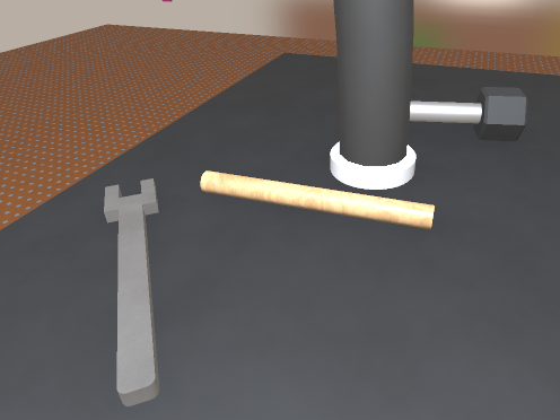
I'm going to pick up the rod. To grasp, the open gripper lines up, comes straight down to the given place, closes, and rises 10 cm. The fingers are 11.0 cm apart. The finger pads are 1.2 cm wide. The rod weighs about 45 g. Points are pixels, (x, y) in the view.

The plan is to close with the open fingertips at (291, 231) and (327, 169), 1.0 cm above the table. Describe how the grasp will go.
It's held firmly, and lifts cleanly.
